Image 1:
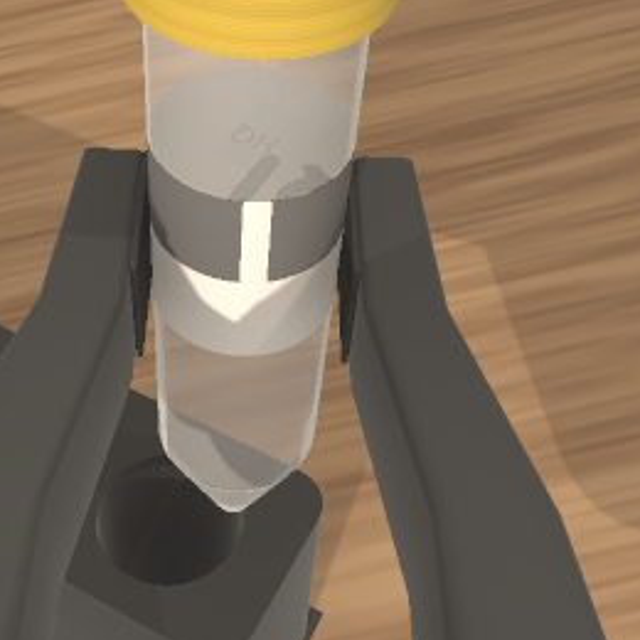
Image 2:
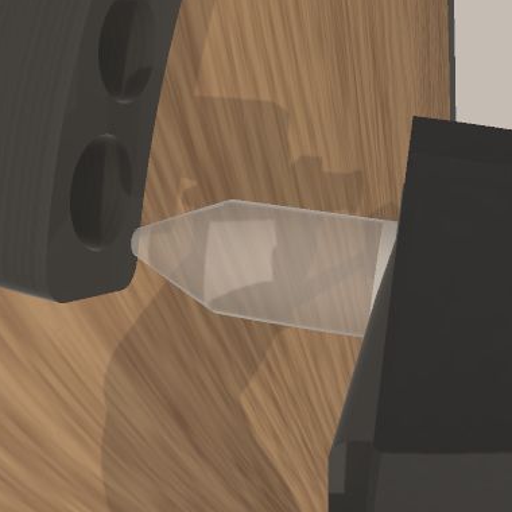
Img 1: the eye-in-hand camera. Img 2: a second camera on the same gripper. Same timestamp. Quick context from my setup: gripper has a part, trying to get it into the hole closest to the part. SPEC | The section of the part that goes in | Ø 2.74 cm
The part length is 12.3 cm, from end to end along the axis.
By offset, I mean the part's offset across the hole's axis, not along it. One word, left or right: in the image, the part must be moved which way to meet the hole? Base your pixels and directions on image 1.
left
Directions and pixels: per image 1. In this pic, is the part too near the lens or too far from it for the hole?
Too near
